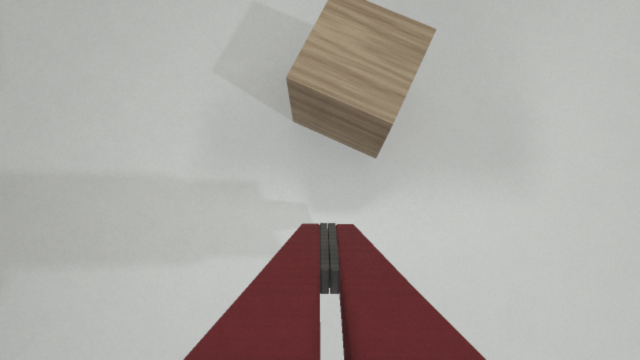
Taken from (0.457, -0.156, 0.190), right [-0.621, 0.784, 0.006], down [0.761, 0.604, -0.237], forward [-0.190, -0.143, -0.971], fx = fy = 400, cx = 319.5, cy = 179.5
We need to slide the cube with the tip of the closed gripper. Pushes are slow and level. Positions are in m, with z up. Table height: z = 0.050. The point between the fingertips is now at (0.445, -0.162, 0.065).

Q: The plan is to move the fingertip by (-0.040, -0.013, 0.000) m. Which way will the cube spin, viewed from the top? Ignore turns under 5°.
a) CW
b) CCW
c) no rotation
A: b
